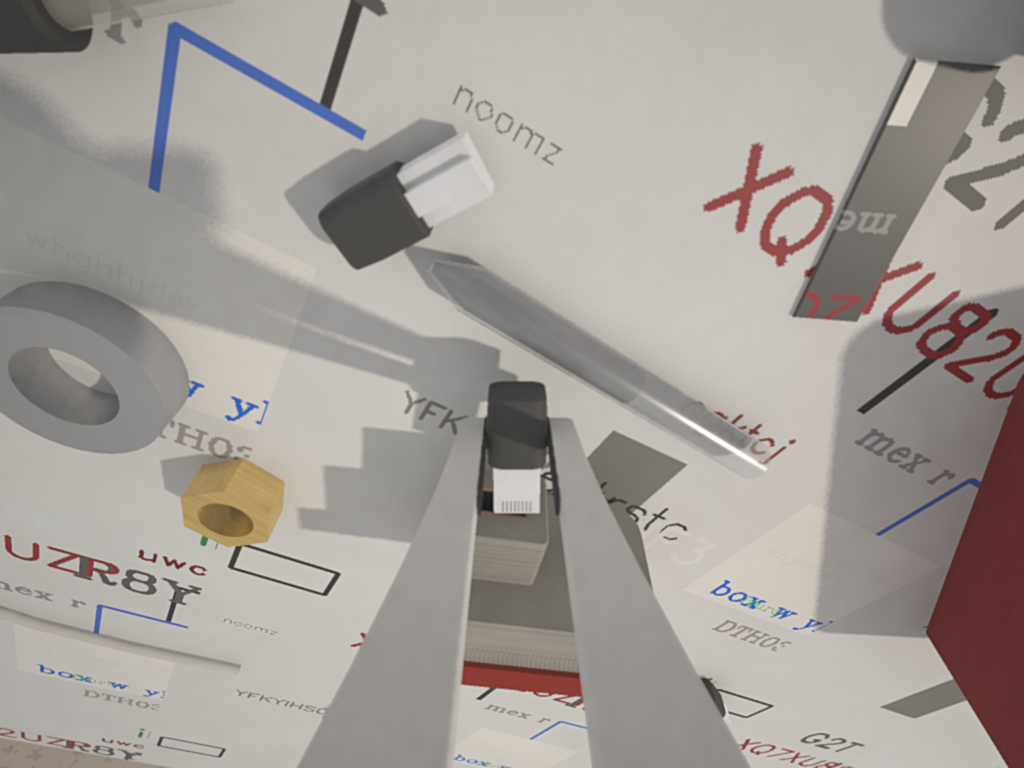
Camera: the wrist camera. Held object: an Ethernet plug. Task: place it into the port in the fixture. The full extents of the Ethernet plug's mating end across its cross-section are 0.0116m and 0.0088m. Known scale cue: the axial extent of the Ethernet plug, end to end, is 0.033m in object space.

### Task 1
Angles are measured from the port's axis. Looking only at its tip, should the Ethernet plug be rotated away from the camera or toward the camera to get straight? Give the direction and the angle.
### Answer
Away from the camera, 12°
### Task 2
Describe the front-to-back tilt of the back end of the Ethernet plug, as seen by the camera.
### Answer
Leaning away from the camera
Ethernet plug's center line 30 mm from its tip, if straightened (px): [540, 423]
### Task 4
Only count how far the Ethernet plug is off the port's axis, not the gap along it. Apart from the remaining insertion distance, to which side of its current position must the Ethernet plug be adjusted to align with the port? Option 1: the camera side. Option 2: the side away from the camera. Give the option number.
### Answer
2
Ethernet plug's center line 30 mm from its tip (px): [517, 403]
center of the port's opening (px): [503, 503]
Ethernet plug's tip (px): [516, 505]
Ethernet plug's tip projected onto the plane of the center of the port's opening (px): [515, 510]
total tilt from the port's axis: 18°
